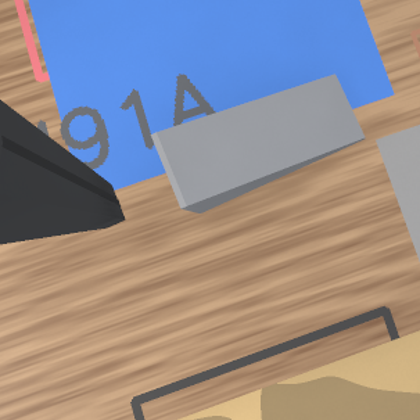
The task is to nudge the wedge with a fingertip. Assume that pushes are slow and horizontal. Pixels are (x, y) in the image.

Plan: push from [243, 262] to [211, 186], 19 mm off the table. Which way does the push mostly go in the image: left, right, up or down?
up

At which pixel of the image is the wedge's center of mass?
[243, 149]

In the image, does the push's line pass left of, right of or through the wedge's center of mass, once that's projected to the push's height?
Left of it

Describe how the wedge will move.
It slides, and turns clockwise by about 15° (seen from above).
